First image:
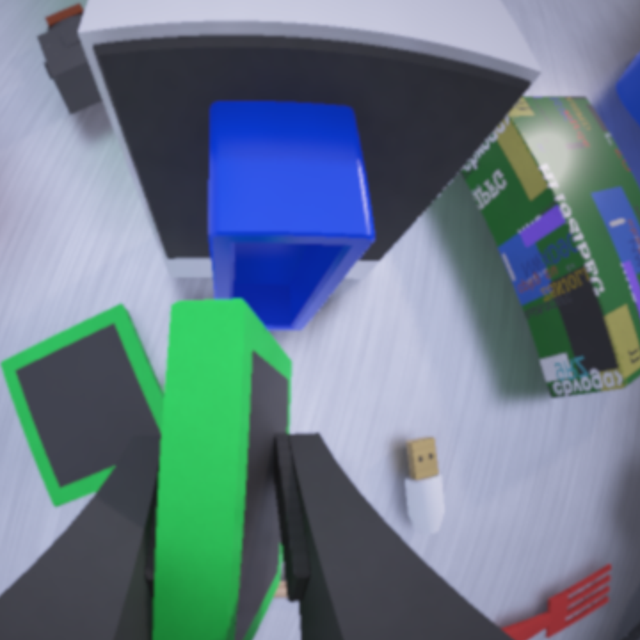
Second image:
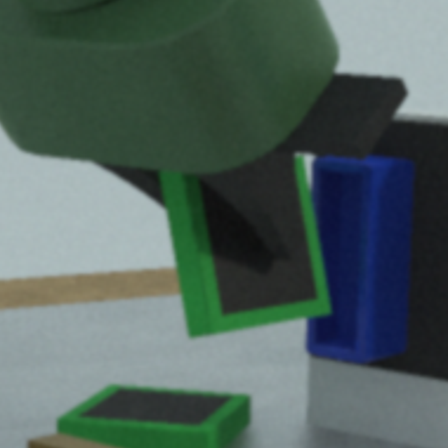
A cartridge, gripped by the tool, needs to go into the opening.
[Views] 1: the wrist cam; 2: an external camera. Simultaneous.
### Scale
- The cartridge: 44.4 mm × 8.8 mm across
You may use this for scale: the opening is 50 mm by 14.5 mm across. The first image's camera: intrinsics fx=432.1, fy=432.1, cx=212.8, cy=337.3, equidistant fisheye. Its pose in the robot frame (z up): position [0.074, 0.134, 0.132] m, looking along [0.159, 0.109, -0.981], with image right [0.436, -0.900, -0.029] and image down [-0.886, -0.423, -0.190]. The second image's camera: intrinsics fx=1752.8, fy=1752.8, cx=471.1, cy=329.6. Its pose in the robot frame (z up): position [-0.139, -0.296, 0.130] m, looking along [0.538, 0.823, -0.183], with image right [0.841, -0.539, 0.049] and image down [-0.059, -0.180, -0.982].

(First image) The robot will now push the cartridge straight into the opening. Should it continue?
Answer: No. Tilt the cartridge's rear end 2.8° right, pivoting on its leading end. Twist it 15.3° clockwise, as seen from its rear end. Move the cartridge 4.1 mm right and 7.4 mm farther from the camera. Then push it straight in.

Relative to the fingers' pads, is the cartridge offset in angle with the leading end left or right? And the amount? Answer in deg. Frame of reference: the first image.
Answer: 3.8° right

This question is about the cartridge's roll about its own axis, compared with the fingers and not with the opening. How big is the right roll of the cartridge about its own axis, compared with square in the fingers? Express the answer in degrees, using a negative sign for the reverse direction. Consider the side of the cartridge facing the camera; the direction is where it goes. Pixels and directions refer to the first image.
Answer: -15.3

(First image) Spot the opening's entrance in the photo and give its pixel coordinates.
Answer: (272, 299)

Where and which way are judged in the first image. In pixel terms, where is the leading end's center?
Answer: (249, 337)

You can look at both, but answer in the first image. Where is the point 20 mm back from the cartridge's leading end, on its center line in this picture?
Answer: (243, 462)

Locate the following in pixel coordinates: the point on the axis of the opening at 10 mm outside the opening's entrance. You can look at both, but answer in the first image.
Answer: (273, 353)

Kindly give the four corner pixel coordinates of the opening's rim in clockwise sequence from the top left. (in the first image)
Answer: (235, 244), (346, 246), (291, 328), (231, 328)

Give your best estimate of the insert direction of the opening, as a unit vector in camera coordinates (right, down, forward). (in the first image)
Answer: [0.01, -0.98, 0.19]

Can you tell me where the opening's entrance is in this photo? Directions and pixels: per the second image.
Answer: (337, 260)

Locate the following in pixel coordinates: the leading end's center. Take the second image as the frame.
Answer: (306, 236)

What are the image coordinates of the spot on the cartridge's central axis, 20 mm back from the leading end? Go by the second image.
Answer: (259, 242)

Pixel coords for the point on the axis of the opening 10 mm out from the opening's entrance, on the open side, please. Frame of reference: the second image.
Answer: (316, 264)

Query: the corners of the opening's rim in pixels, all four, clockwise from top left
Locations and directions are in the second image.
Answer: (319, 170), (361, 175), (354, 351), (313, 343)

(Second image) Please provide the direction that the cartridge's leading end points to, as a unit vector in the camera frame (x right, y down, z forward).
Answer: [0.57, -0.12, 0.81]

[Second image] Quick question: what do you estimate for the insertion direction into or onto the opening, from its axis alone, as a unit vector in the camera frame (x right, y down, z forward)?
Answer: [0.53, -0.13, 0.84]

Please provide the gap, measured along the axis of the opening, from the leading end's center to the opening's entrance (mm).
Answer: 8.4

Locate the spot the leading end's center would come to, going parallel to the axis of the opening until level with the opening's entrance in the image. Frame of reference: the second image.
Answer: (324, 234)

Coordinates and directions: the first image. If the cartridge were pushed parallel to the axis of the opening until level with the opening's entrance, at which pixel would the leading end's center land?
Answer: (248, 287)
